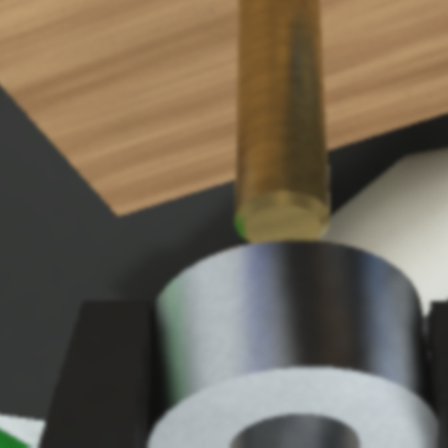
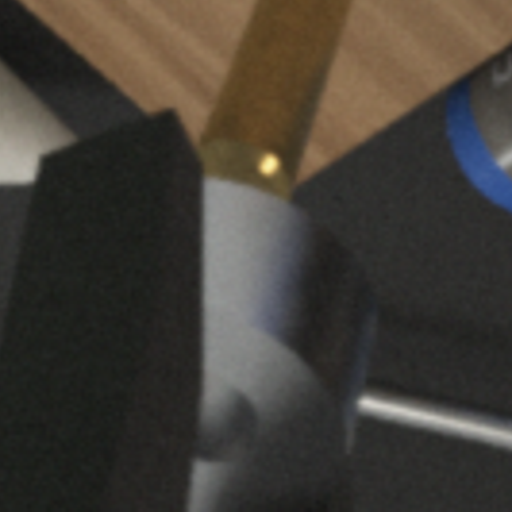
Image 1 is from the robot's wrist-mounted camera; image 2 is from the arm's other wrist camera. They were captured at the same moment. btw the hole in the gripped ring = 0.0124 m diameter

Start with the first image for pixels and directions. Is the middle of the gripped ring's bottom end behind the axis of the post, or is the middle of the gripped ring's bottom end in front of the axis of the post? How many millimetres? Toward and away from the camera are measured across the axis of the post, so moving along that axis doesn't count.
3 mm in front

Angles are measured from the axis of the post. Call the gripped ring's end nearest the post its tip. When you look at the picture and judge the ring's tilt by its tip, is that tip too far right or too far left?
The tip is too far left.

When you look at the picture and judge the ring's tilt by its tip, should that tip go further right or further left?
The tip should go further right.

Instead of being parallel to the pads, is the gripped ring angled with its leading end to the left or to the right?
left
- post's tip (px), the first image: (282, 229)
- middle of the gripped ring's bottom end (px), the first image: (286, 319)
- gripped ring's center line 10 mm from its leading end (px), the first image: (292, 415)
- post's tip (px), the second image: (236, 188)
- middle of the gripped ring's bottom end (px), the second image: (229, 286)
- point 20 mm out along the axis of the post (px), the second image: (177, 353)
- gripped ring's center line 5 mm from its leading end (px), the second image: (215, 331)
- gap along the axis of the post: 12 mm
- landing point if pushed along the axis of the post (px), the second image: (263, 187)
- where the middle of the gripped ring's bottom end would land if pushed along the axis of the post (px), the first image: (284, 212)
